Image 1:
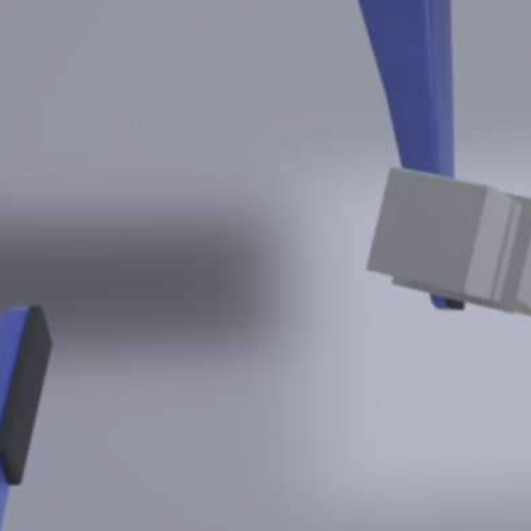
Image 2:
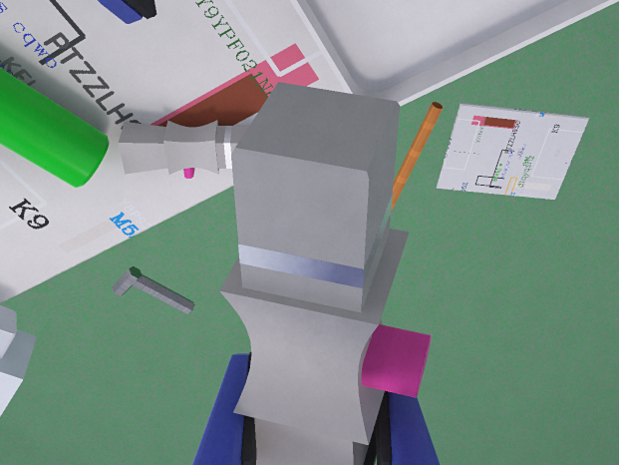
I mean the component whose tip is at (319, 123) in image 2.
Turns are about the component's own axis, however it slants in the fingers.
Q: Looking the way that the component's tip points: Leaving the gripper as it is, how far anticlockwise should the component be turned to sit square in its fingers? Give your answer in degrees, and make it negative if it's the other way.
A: -16

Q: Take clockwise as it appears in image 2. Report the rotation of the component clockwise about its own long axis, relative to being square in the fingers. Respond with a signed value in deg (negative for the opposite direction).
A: 16
